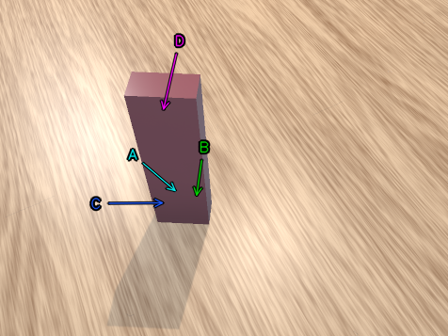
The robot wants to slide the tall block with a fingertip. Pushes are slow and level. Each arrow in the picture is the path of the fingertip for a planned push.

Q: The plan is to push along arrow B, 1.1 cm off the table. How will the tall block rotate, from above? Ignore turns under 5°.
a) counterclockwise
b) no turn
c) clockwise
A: c

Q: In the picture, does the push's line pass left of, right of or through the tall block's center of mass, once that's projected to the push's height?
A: Right of it

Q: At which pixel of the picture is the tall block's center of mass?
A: [175, 158]

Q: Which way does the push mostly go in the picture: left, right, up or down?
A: down
